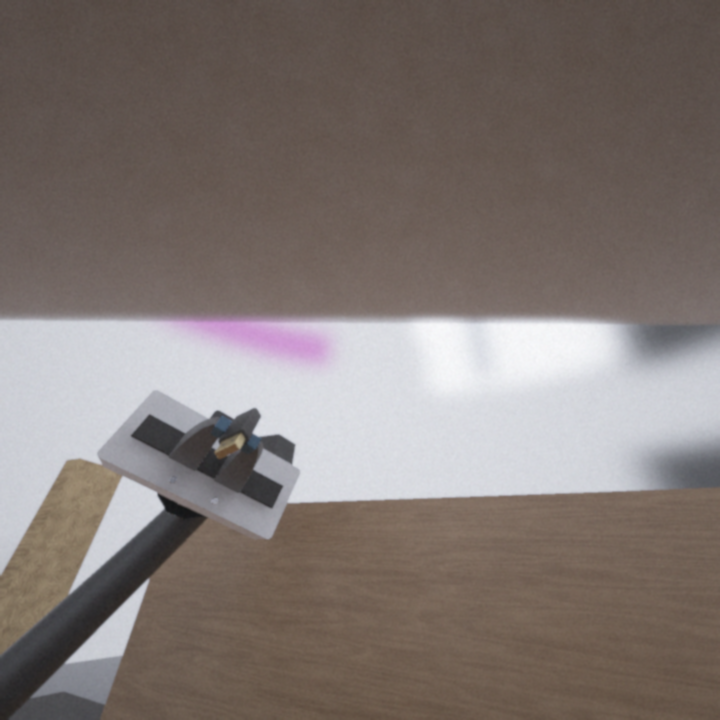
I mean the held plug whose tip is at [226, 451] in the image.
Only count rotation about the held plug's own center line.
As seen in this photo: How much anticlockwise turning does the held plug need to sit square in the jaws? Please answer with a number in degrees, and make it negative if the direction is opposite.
30
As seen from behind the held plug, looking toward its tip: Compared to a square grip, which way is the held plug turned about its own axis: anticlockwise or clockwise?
anticlockwise
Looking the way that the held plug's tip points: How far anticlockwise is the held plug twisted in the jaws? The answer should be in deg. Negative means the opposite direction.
30
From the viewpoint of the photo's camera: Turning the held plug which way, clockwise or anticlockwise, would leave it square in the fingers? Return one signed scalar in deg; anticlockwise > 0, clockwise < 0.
30
